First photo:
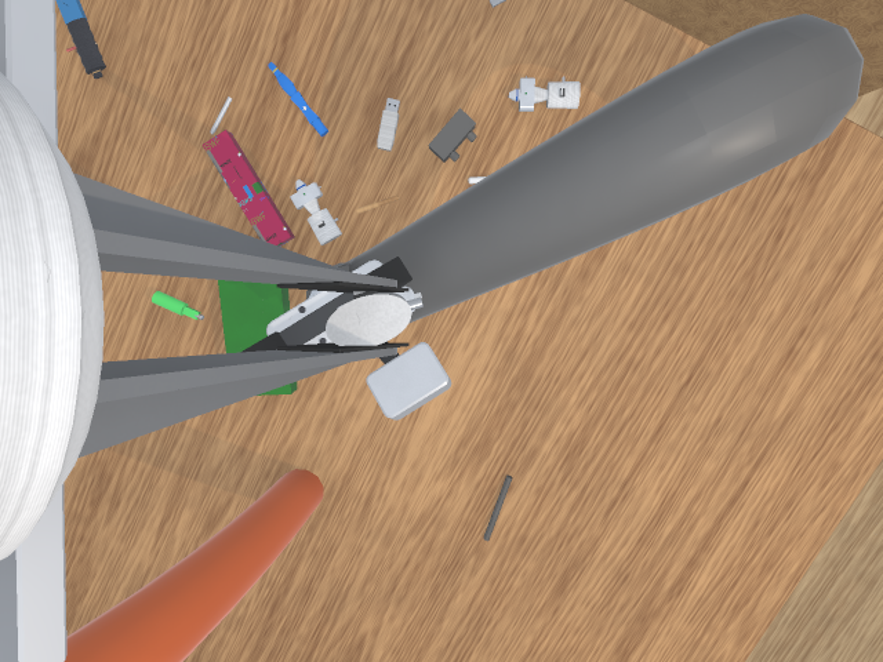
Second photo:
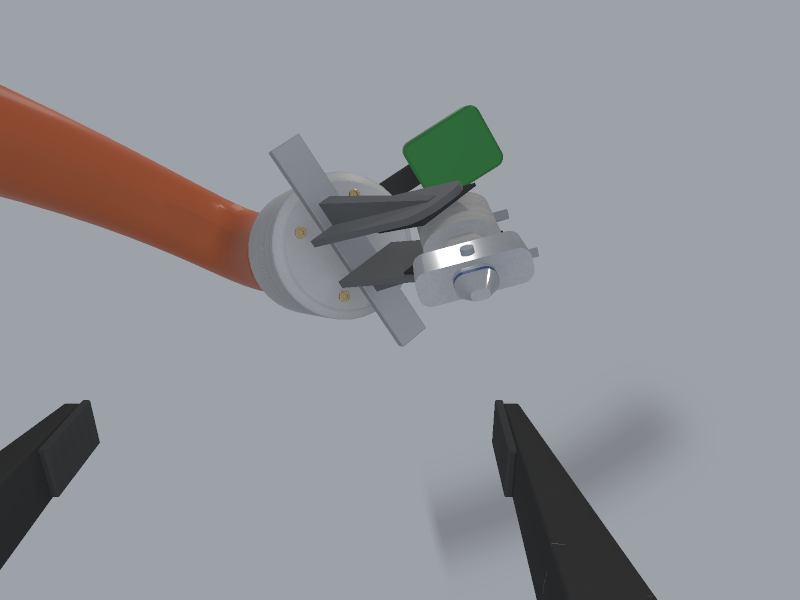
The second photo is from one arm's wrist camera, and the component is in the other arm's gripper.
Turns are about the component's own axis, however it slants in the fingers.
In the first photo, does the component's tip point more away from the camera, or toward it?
away
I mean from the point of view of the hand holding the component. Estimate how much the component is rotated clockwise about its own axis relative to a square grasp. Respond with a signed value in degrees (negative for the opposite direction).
-16
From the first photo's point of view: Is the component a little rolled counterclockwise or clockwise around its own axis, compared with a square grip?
counterclockwise
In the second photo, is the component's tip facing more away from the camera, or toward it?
toward
